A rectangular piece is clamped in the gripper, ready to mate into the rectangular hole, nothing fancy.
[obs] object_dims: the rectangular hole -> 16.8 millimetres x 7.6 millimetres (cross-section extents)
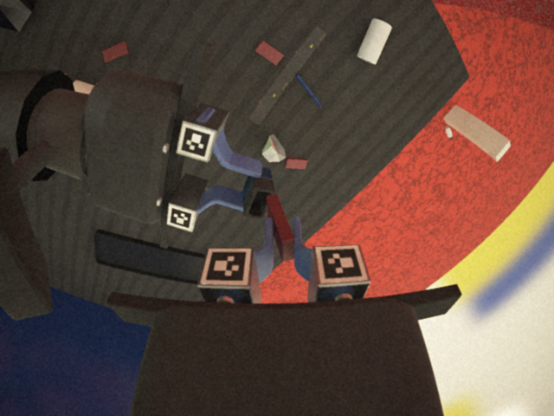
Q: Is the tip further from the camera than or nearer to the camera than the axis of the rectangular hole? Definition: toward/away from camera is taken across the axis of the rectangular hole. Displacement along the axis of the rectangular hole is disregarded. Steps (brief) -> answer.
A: Tip at (272, 205), rectangular hole at (259, 204)
Gap along the axis ≈ 5.4 mm
Pushed straight in, it lands at (270, 198)
Its miss has a component of 4.0 px nearer to the camera
Scale that way ≈ 1.46 px/mm
Offset = 4.0 / 1.46 = 2.7 mm
Answer: Nearer
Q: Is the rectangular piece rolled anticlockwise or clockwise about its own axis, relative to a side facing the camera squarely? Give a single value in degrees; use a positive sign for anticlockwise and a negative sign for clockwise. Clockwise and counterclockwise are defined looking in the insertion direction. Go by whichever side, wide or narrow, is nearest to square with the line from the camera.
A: -12
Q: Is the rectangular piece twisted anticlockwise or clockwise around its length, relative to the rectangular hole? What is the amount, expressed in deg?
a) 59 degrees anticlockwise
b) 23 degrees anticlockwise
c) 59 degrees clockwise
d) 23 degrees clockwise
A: b
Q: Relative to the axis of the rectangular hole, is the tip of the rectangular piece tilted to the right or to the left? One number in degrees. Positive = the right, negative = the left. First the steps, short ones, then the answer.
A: Tip at (272, 205)
20 mm back along its center line: (282, 234)
If it were straight, that would be at (278, 234)
The difference has a component of 4.1 px to the right
At about 2.23 px/mm, that's 4.1 / 2.23 = 1.8 mm
Its rear end leans asin(1.8 / 20) = 5° that way, so its tip points to the left
Answer: -5
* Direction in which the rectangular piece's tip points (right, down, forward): [-0.25, -0.67, 0.70]
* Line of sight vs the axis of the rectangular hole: 41 degrees
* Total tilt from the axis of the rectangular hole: 6 degrees
